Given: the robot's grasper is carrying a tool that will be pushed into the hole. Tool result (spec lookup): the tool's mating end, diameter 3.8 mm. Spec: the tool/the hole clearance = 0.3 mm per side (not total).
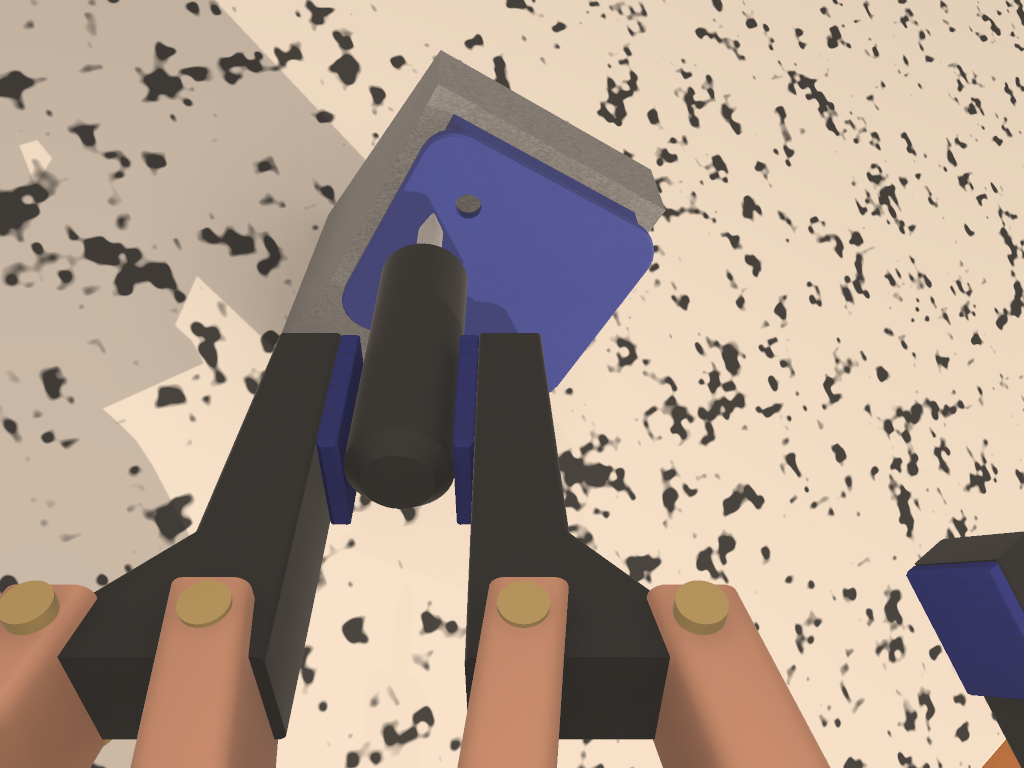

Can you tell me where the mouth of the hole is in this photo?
(468, 206)
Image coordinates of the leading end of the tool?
(433, 214)
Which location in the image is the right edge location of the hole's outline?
(481, 207)
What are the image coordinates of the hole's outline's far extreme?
(467, 218)
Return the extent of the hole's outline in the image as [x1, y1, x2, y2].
[455, 194, 481, 218]
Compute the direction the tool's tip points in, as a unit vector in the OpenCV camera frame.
[0.00, -0.64, 0.77]
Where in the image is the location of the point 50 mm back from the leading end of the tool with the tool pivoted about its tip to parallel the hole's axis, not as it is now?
(419, 418)
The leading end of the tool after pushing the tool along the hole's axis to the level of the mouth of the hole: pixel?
(434, 201)
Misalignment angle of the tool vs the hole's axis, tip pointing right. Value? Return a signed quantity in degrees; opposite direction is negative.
2
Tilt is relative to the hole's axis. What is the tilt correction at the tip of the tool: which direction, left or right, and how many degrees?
Left, 2°
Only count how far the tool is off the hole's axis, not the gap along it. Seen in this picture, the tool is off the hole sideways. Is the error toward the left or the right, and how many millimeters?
Toward the left, 6 mm
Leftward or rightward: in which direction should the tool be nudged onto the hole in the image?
Rightward
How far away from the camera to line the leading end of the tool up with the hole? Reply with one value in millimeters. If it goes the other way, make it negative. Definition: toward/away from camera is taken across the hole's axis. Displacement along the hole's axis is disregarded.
1
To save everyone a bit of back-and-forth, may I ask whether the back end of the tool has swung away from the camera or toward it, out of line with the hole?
Away
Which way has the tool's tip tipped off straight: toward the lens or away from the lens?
Toward the lens, by 2°.
